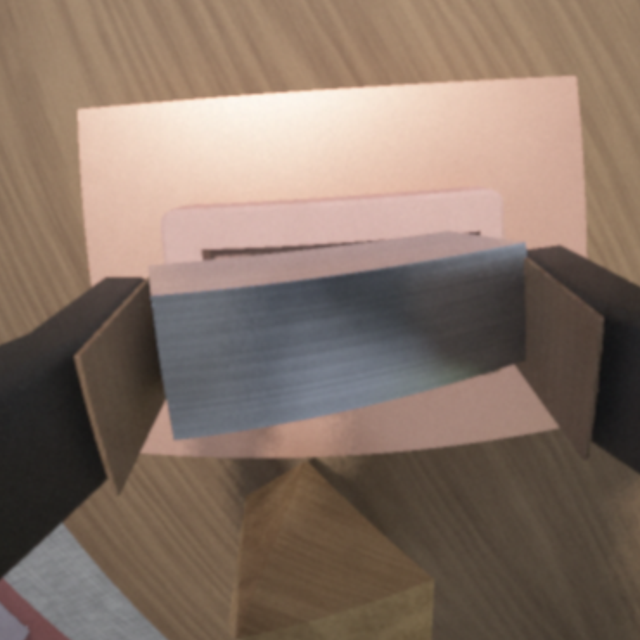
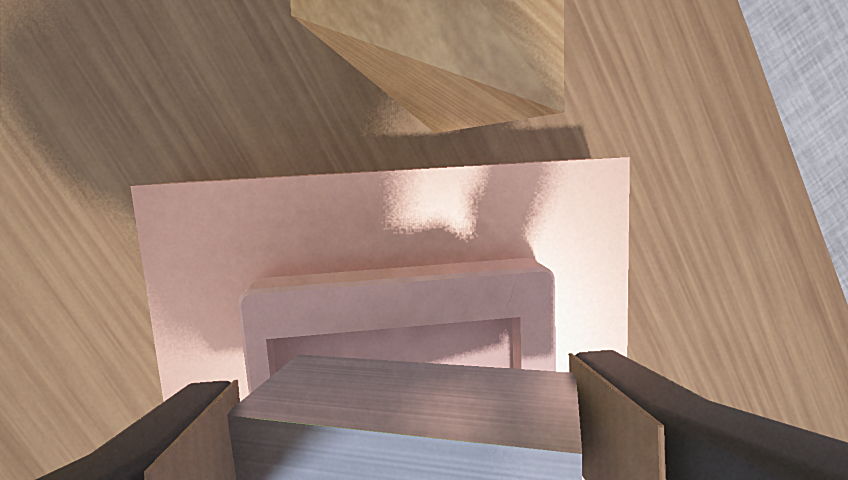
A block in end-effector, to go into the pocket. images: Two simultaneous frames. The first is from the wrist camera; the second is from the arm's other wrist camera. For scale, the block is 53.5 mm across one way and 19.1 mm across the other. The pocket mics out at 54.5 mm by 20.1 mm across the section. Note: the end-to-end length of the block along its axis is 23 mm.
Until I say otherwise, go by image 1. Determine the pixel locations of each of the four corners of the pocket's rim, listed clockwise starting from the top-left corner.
[201, 249], [481, 230], [484, 328], [212, 346]
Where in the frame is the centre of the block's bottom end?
[314, 304]
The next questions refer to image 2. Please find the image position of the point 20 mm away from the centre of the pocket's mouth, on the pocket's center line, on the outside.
[404, 420]
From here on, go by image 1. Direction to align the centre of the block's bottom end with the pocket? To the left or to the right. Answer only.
Right
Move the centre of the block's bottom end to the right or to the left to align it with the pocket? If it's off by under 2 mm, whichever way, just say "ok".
Right
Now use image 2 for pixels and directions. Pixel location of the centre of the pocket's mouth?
[399, 372]
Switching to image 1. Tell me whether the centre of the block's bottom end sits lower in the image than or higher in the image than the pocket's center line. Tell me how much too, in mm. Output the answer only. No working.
2 mm higher
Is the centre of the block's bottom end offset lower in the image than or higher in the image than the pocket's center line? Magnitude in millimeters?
2 mm higher
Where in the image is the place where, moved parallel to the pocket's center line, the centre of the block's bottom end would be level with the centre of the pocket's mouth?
[318, 285]
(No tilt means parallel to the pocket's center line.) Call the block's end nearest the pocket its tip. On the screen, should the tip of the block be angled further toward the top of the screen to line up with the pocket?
Yes
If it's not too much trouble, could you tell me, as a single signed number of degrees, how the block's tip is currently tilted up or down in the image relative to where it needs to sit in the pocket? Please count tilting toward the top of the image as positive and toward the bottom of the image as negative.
-3°
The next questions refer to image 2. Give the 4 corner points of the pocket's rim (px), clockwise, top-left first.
[265, 339], [520, 316], [522, 402], [276, 428]
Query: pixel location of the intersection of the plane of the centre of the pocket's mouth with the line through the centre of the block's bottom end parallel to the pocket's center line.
[421, 378]
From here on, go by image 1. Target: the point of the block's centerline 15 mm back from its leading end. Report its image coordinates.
[346, 326]
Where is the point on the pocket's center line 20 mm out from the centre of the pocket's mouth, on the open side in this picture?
[344, 324]
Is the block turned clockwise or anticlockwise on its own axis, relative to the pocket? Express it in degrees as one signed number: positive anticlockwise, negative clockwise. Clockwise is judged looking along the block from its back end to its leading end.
0
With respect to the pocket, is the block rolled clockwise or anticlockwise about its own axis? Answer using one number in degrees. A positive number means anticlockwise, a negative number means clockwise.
0
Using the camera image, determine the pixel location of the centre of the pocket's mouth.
[344, 293]
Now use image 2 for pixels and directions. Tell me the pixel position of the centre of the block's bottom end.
[428, 409]
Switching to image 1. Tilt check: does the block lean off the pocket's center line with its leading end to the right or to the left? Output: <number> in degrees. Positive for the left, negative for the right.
21
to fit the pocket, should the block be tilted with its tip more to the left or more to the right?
right
